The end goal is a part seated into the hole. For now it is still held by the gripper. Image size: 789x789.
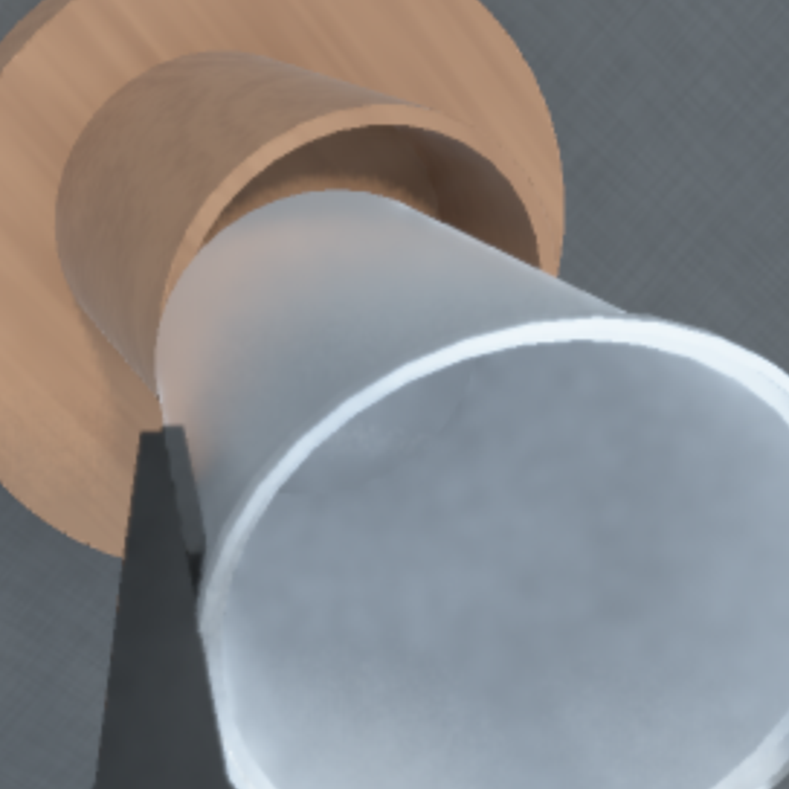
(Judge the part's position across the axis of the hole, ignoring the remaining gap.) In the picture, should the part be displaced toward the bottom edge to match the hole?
No
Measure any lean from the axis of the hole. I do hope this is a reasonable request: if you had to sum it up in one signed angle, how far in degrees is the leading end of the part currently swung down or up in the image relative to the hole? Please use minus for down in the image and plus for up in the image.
+2°
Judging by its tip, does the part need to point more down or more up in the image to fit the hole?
down
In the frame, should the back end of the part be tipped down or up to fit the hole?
up
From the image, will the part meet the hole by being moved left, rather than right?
No
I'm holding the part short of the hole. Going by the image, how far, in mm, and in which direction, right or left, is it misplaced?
7.2 mm, left
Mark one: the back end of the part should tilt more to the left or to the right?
right
